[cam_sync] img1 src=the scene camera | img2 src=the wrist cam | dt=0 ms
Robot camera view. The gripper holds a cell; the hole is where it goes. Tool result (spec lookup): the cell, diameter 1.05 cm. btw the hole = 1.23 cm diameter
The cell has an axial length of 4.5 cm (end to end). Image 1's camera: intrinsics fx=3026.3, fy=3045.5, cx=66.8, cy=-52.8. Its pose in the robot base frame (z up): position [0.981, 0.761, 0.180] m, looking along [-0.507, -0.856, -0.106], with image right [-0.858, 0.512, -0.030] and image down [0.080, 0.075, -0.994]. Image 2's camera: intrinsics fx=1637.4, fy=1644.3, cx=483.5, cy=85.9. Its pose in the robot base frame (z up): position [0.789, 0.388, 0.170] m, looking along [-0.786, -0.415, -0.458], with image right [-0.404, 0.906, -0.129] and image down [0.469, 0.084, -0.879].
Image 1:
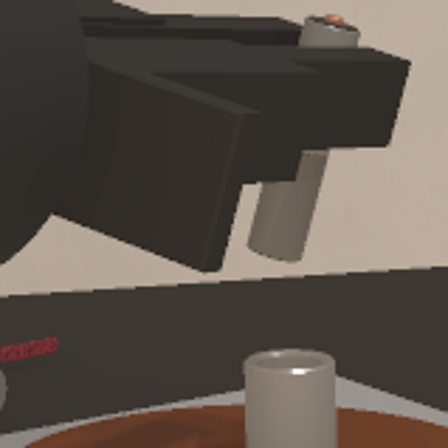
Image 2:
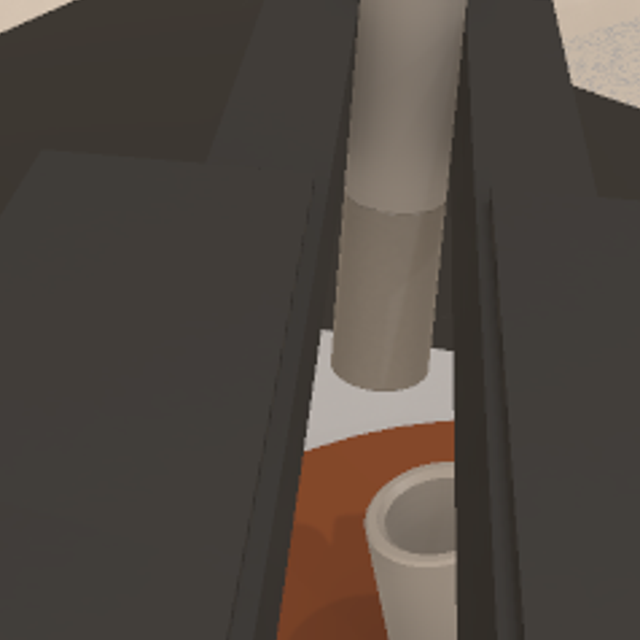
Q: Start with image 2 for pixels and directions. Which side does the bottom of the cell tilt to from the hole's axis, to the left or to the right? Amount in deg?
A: 14 degrees left

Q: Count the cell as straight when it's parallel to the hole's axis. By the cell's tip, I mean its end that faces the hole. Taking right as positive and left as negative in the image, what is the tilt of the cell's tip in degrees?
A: -14°

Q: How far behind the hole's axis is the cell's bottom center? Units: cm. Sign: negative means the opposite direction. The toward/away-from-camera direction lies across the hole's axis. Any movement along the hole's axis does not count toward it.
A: 0.2

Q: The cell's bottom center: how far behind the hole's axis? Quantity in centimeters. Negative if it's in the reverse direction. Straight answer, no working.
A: 0.2

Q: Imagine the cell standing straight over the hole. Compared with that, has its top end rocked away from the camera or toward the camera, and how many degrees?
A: Away from the camera, 6 degrees.

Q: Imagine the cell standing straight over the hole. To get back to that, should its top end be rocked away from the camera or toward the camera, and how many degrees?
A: Toward the camera, 6 degrees.

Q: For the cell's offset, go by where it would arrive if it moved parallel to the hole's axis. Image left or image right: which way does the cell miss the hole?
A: Image left

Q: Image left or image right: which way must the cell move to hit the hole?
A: Image right
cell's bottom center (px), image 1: (273, 253)
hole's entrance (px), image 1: (289, 359)
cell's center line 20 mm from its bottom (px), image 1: (300, 149)
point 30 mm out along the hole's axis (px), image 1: (285, 198)
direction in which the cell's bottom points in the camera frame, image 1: [-0.24, 0.96, 0.12]
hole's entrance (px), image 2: (438, 509)
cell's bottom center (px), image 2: (379, 369)
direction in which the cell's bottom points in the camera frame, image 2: [-0.10, 0.94, 0.33]
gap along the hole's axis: 1.9 cm
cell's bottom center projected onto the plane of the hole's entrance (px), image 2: (406, 505)
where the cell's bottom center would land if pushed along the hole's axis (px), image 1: (276, 355)

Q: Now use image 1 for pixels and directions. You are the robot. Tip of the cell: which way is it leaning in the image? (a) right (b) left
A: b

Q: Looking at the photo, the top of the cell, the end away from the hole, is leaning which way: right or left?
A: right
